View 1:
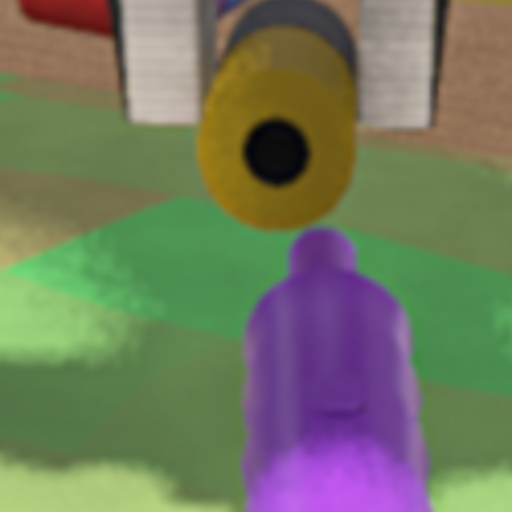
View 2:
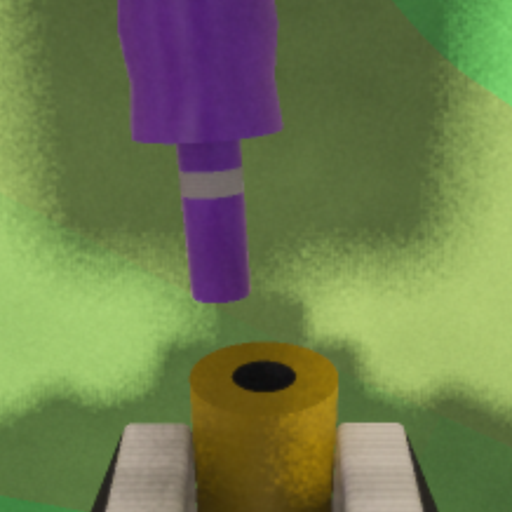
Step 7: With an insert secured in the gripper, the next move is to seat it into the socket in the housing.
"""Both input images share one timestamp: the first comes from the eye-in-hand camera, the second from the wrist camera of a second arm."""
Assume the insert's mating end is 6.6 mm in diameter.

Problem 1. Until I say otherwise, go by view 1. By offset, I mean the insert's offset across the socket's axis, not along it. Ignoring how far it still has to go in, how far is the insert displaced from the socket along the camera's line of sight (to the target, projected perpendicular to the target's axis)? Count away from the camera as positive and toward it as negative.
+7.7 mm

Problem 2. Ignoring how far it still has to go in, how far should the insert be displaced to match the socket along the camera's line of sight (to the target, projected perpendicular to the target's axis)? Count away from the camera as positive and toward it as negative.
-7.7 mm

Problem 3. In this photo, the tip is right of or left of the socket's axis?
right

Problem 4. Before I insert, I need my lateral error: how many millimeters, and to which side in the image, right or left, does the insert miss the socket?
5.7 mm, right

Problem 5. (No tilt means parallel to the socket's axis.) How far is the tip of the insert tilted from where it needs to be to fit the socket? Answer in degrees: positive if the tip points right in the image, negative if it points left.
-4°

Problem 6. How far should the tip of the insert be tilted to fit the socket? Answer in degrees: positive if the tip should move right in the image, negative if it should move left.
+4°

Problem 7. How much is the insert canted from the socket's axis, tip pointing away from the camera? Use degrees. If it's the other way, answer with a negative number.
-8
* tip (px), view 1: (321, 255)
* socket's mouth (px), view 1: (276, 152)
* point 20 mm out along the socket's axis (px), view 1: (264, 218)
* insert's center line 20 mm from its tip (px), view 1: (328, 363)
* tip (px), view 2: (221, 294)
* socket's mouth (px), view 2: (264, 376)
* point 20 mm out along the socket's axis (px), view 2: (263, 189)
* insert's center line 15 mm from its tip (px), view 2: (209, 152)
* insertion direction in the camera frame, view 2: [0.00, 0.81, 0.58]
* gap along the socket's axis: 0.0056 m
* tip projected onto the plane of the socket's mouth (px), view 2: (222, 340)
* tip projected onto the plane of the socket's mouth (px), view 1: (323, 237)
